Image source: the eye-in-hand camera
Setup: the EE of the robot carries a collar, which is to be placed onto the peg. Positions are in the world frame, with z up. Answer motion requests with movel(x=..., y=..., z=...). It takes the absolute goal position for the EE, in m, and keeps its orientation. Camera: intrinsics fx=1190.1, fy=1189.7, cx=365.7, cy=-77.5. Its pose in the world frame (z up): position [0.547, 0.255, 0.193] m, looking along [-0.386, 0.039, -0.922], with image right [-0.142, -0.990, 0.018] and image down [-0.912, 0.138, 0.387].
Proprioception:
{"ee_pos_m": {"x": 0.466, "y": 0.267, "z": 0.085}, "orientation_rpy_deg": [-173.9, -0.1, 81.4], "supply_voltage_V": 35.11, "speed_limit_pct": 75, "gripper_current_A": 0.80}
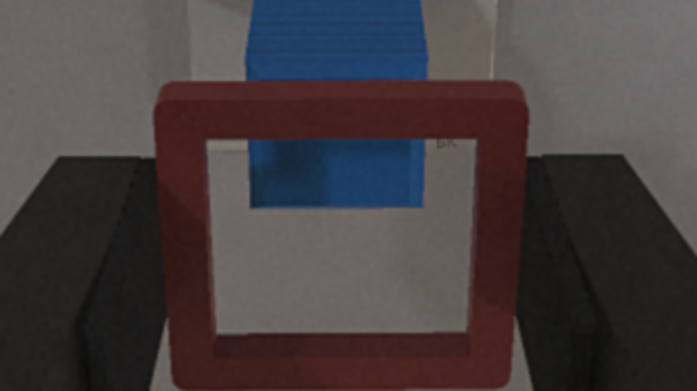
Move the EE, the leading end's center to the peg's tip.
movel(x=0.464, y=0.268, z=0.064)
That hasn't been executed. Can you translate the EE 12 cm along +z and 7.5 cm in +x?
movel(x=0.541, y=0.267, z=0.205)
